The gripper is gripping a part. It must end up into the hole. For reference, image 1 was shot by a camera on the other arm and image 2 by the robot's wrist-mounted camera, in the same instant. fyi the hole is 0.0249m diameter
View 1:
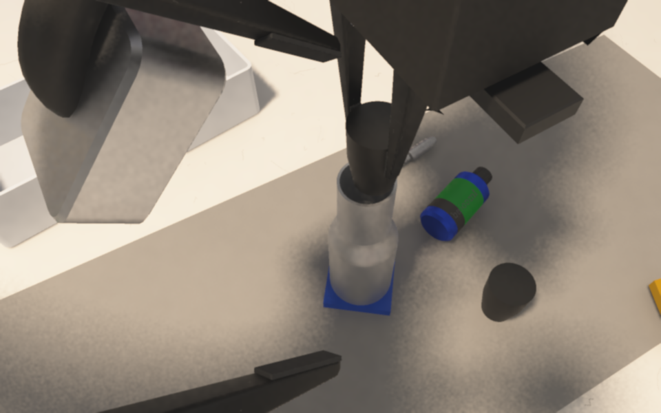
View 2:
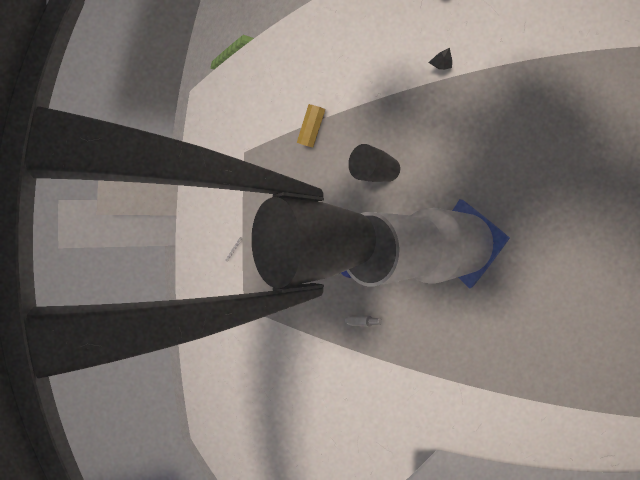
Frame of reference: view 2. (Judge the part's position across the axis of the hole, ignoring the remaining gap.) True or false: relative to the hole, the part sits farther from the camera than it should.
True
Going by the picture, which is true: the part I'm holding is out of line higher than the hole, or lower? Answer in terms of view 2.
higher
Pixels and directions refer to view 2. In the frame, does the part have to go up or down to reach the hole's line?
It has to go down in the frame.
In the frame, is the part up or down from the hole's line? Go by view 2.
It's up from the line in the frame.
